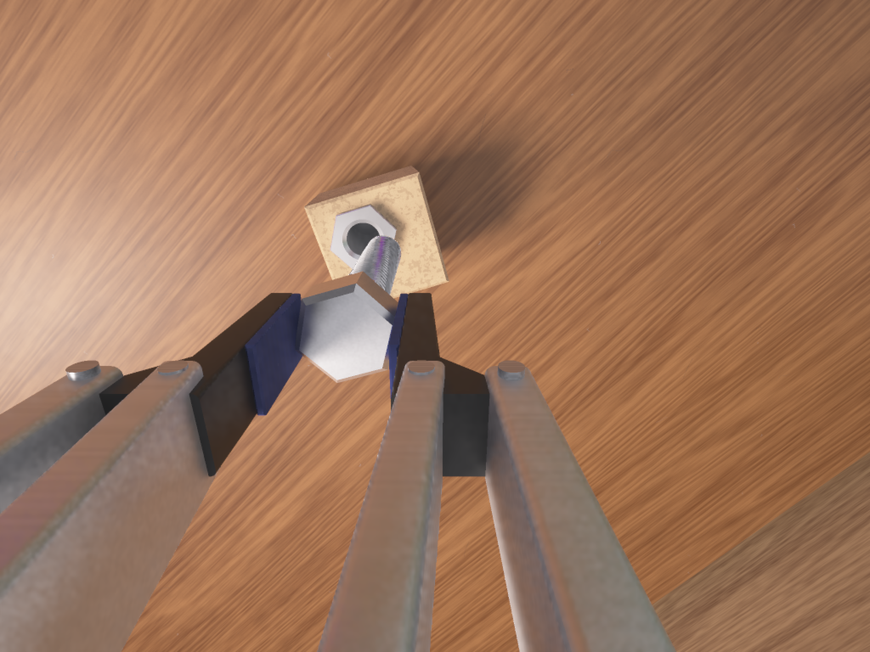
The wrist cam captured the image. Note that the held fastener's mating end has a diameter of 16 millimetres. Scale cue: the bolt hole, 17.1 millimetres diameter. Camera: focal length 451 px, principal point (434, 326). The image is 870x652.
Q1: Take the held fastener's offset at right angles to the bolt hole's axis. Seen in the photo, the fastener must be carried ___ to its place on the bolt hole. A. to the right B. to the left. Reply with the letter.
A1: B
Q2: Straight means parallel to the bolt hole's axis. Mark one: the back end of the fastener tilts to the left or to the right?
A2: left
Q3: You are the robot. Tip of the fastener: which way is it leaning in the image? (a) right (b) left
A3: a
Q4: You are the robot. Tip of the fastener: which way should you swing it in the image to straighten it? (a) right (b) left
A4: b
